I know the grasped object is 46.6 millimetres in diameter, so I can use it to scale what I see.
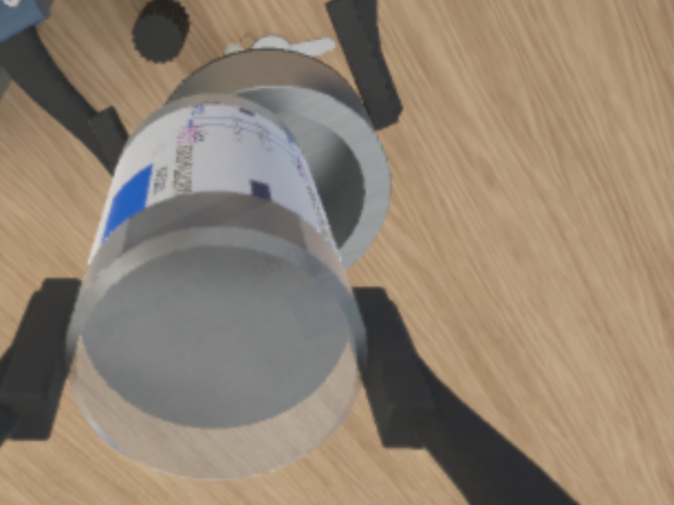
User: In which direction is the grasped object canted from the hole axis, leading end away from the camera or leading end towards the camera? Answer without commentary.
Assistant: away
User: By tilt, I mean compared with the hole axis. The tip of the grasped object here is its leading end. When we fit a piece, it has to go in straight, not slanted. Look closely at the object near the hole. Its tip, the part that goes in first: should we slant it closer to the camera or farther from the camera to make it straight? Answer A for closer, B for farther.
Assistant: A
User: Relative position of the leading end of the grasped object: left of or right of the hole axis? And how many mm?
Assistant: left, 13.6 mm
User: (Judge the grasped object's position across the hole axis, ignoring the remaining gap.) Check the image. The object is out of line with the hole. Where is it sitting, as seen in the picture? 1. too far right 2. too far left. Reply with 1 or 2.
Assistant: 2
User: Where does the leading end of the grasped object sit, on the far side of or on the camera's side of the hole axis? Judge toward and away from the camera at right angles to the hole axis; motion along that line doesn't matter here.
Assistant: camera's side
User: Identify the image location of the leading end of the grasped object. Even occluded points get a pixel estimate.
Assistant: [212, 187]
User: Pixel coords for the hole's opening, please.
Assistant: [269, 202]
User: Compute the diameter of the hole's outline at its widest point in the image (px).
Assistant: 192 px
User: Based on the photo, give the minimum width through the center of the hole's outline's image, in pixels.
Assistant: 164 px
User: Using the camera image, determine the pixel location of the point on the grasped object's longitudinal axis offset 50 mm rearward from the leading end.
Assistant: [214, 283]
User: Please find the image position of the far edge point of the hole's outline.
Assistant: [276, 279]
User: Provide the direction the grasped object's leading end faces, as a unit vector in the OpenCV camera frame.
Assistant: [-0.02, -0.47, 0.88]
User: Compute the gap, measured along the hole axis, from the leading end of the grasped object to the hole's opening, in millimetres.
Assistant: 5.2 mm
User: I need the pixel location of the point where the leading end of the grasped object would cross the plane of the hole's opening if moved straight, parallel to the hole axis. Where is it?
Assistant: [211, 176]
